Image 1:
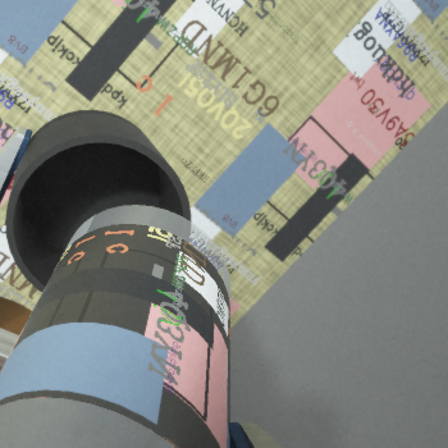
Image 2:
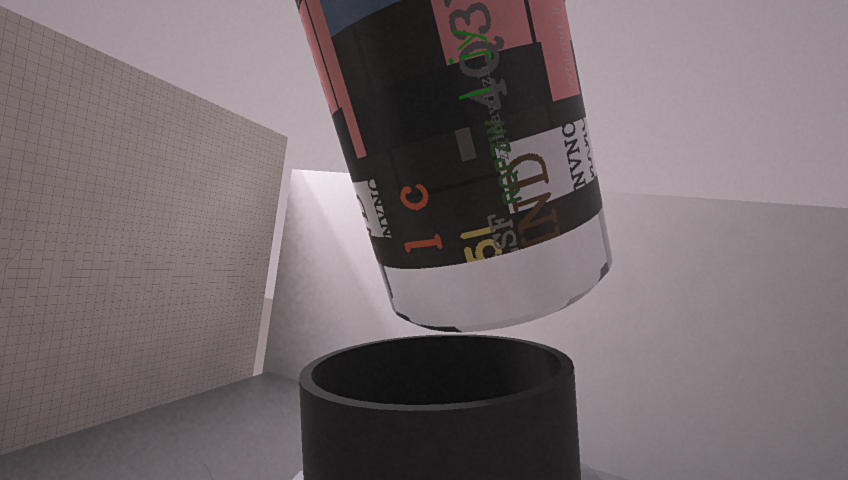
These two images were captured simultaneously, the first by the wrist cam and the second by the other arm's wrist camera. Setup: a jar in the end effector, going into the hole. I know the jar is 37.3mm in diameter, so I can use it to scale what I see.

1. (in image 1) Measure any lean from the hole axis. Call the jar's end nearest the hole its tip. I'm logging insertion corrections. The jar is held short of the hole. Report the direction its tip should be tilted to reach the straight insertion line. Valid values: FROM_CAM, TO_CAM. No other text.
FROM_CAM
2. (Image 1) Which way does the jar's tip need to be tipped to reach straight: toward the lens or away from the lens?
Away from the lens, by 3°.
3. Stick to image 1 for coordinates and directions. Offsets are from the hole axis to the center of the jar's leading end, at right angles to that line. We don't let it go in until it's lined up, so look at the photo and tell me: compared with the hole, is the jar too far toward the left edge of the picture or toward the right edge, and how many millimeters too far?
Toward the right edge, 7 mm
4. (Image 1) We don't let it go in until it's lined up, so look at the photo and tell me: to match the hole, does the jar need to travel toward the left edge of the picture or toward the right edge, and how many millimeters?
Toward the left edge, 7 mm
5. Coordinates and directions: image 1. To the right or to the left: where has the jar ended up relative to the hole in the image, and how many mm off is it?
To the right, 7 mm
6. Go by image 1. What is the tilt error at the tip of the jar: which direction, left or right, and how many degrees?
Right, 19°
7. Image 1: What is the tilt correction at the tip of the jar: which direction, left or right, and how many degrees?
Left, 19°
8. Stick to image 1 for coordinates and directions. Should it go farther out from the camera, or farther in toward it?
Farther in toward the camera, 9 mm.
